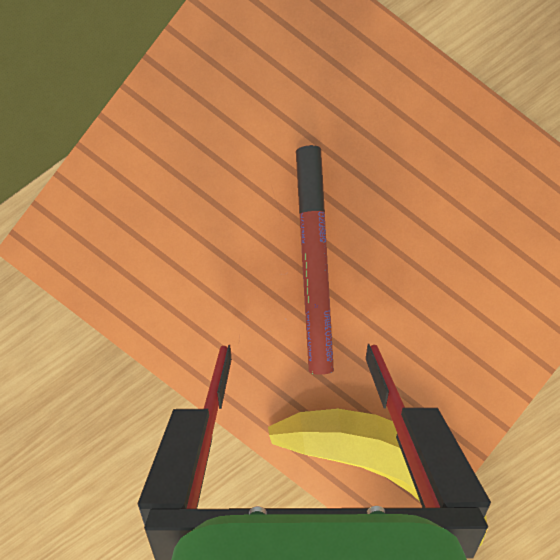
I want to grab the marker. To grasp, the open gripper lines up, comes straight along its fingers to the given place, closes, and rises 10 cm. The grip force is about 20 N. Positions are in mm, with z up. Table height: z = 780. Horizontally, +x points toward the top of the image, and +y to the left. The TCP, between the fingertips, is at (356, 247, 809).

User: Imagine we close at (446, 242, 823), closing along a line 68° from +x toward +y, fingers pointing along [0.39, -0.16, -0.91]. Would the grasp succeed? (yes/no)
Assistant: no
